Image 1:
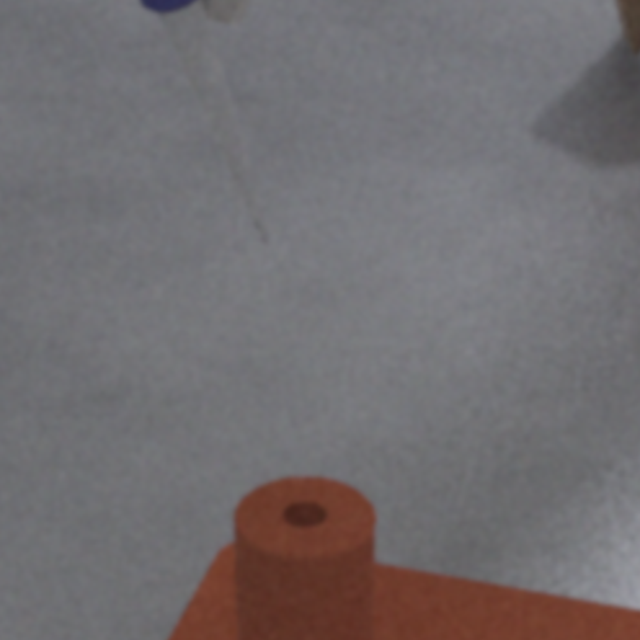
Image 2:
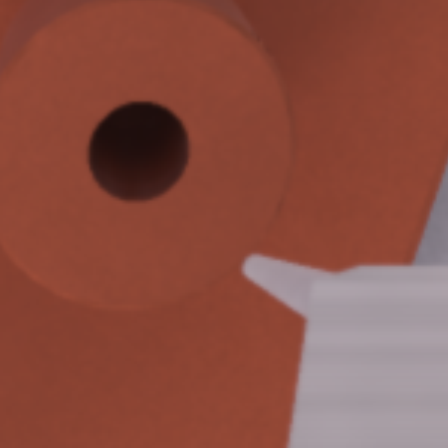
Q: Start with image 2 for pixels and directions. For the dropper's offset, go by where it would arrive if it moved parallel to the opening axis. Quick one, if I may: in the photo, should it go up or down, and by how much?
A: Down, 1.0 mm
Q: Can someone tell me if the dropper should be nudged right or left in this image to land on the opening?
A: It should be nudged left.
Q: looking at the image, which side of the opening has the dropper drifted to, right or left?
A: right
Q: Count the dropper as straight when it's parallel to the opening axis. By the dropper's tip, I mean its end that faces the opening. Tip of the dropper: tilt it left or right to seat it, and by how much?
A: Right by 18°
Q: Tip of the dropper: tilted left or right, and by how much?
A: Left by 18°
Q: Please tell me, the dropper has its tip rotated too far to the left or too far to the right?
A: Too far to the left.
